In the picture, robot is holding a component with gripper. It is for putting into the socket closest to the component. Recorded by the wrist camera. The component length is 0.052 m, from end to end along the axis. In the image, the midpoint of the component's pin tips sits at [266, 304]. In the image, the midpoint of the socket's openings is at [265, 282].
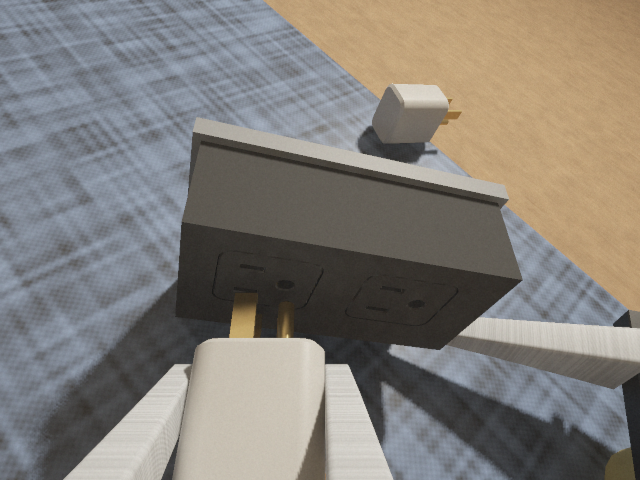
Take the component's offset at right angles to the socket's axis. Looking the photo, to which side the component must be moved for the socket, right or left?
Left
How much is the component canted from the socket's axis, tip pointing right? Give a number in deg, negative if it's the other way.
0
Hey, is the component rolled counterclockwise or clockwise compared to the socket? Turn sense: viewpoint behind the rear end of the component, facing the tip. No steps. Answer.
Counterclockwise
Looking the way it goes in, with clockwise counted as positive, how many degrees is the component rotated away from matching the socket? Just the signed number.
-16
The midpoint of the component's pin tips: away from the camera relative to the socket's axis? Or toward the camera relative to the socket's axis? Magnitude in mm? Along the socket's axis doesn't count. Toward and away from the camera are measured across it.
Away, 4 mm
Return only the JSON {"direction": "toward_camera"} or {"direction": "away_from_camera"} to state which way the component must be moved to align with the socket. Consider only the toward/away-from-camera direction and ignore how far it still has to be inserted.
{"direction": "toward_camera"}
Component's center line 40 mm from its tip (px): [255, 449]
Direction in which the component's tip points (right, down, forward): [0.00, -0.79, 0.61]
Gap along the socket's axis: 5 mm
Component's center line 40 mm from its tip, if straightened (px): [255, 449]
